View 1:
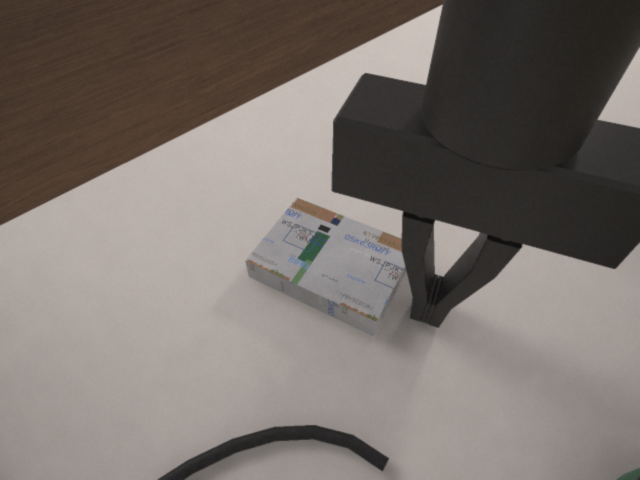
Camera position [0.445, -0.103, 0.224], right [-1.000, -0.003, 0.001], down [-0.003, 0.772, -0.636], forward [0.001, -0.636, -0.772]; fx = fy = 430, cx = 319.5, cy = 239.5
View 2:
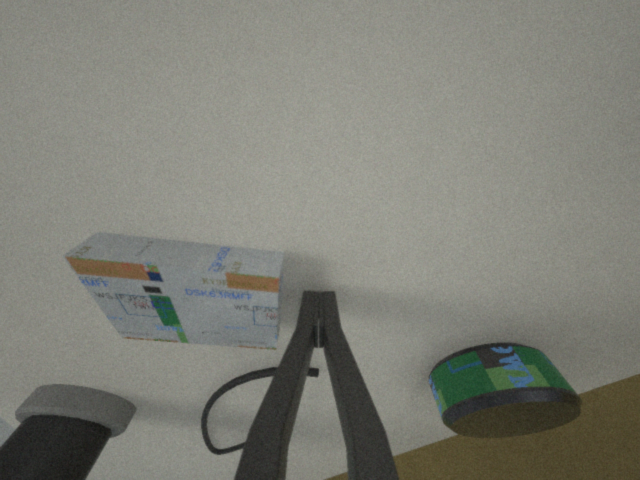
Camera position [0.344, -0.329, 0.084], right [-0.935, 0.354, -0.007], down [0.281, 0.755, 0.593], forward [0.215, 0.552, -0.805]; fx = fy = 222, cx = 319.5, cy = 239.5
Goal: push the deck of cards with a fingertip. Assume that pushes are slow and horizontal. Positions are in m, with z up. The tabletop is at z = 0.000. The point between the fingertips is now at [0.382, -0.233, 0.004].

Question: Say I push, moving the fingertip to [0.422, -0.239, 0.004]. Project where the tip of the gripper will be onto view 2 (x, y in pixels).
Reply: [251, 312]

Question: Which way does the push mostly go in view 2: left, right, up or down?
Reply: left

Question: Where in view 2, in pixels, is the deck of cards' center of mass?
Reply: [197, 298]

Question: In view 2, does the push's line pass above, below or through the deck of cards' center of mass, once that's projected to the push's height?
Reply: Below it

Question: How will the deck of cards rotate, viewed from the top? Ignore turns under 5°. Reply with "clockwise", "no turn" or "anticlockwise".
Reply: clockwise

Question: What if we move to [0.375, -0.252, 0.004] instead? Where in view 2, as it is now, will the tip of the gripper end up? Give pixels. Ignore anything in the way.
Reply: [317, 278]
